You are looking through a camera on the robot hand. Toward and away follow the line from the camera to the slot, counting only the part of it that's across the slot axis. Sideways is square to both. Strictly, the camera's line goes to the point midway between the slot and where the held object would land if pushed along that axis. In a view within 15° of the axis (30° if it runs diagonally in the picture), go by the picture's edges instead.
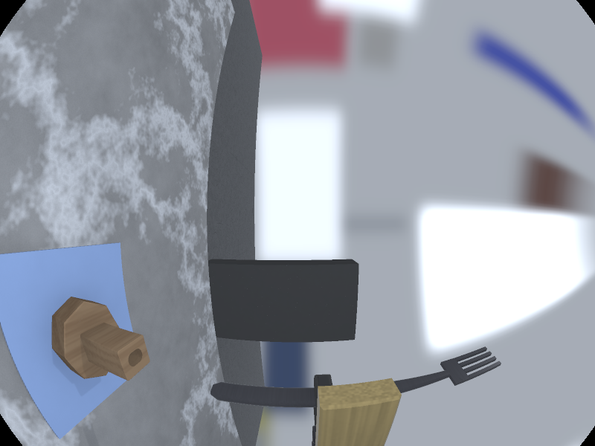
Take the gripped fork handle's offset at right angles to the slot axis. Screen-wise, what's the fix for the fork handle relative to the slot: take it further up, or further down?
Take it further up on the screen.
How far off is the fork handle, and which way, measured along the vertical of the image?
6.7 mm toward the bottom
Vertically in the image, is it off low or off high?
Low
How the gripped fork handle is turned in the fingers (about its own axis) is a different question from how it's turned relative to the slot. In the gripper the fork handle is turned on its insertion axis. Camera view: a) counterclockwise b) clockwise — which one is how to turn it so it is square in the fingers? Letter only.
b
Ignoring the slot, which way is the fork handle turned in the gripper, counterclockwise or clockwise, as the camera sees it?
It's turned counterclockwise in the gripper.
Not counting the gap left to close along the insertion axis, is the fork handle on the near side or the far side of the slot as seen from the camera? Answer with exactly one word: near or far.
near
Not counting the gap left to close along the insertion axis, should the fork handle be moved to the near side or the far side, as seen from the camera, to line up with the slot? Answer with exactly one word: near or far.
far
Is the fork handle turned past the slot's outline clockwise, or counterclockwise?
counterclockwise
